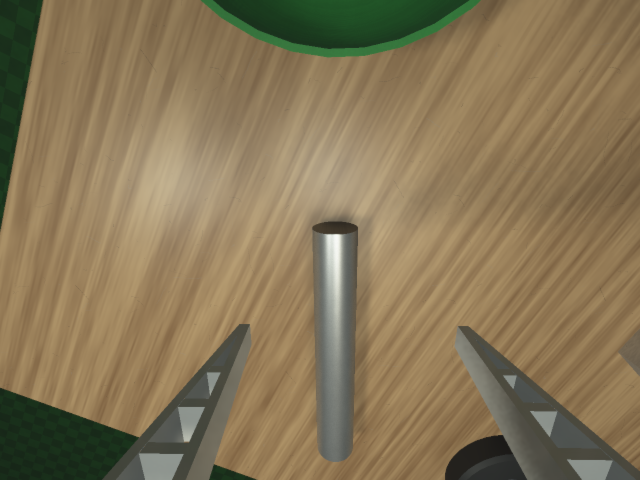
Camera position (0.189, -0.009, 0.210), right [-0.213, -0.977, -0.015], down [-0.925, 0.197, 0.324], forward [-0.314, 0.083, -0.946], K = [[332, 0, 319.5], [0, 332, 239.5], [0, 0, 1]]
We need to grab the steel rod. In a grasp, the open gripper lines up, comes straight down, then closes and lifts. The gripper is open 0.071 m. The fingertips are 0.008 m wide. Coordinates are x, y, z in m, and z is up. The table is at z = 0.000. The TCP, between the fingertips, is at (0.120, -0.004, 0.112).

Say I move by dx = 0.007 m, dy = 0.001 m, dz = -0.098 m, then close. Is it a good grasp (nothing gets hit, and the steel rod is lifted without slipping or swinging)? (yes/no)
no

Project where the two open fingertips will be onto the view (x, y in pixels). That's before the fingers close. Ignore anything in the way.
(278, 231) and (393, 232)

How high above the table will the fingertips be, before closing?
0.014 m

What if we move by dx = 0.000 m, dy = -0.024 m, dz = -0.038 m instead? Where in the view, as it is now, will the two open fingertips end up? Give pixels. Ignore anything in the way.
(320, 275) and (480, 276)

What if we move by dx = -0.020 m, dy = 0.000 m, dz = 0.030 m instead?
(248, 457) and (502, 461)

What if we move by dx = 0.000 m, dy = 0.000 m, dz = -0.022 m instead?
(262, 302) and (435, 303)

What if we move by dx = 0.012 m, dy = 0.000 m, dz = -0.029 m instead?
(257, 269) and (427, 270)
